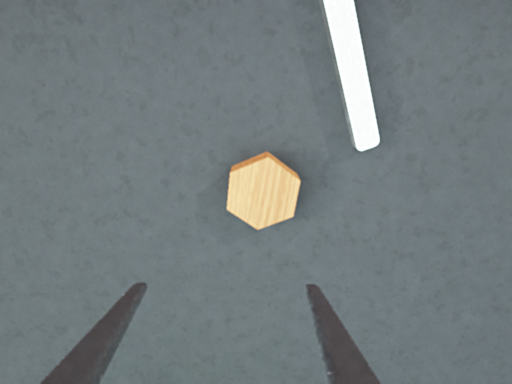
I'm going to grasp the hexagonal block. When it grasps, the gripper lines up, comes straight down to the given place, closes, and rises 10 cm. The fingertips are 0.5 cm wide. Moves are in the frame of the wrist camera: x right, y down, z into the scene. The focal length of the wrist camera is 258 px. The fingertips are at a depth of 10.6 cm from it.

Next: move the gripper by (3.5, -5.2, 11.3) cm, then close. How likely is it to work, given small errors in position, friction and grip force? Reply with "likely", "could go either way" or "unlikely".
unlikely
